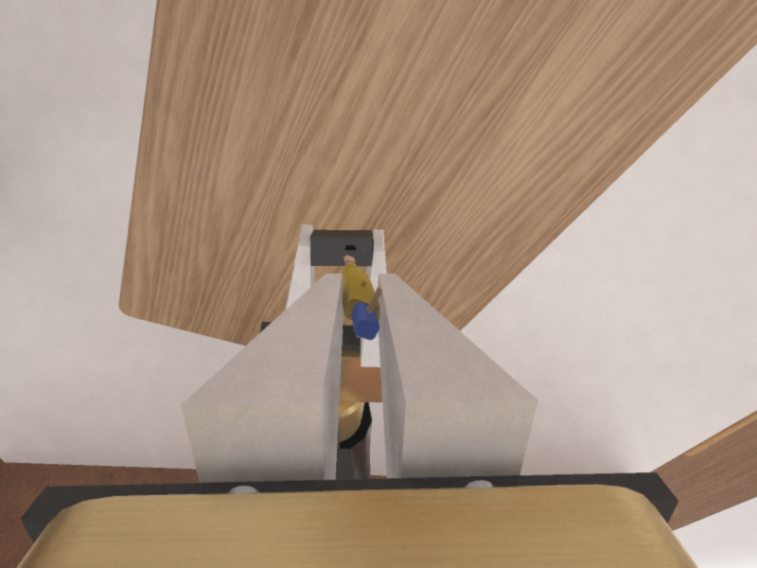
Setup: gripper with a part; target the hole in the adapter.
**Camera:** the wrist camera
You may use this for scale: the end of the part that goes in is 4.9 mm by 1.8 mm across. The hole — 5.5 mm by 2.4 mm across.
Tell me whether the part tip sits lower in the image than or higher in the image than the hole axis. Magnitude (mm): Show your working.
Leading end at (349, 257), hole at (350, 247)
Gap along the axis ≈ 7.7 mm
Pushed straight in, it lands at (349, 254)
Its miss has a component of 6.2 px down in the image
Scale that way ≈ 2.04 px/mm
Offset = 6.2 / 2.04 = 3.0 mm
Answer: 3.0 mm lower

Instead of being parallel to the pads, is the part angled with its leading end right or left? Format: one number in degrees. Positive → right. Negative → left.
-5

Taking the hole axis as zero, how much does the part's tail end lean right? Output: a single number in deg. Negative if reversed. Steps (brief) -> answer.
Leading end at (349, 257)
50 mm back along its center line: (359, 297)
If it were straight, that would be at (346, 293)
The difference has a component of 12.7 px right
At about 2.91 px/mm, that's 12.7 / 2.91 = 4.4 mm
Its tail end leans asin(4.4 / 50) = 5° that way, so its leading end points left
Answer: 5

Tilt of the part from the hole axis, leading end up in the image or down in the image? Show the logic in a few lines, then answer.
Leading end at (349, 257)
50 mm back along its center line: (359, 297)
If it were straight, that would be at (346, 293)
The difference has a component of 4.2 px down in the image
At about 2.74 px/mm, that's 4.2 / 2.74 = 1.5 mm
Its tail end leans asin(1.5 / 50) = 2° that way, so its leading end points up in the image
Answer: up

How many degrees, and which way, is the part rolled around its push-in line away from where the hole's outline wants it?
23° clockwise.
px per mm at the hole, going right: 2.1
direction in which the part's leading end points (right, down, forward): [-0.13, -0.33, 0.93]
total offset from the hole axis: 3.1 mm
